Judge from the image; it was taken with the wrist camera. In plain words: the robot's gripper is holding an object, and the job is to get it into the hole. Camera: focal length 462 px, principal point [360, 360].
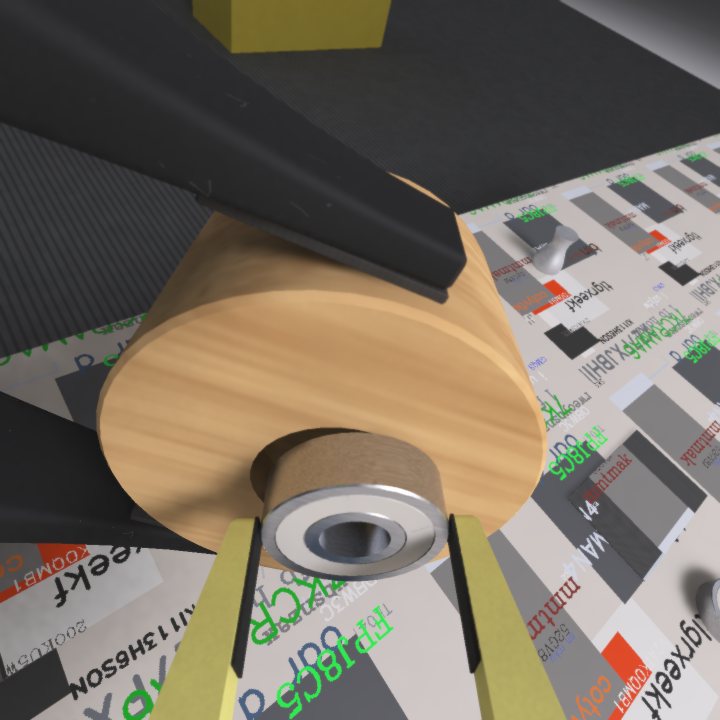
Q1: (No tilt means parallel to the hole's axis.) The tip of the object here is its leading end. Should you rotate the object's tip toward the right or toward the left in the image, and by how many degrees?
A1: Toward the right, 2°
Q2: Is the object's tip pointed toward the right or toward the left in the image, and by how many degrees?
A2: Toward the left, 2°
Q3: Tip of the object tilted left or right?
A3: Left
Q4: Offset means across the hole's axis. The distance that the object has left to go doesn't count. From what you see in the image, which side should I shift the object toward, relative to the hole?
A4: The left
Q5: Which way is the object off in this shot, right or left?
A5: It's off to the right.
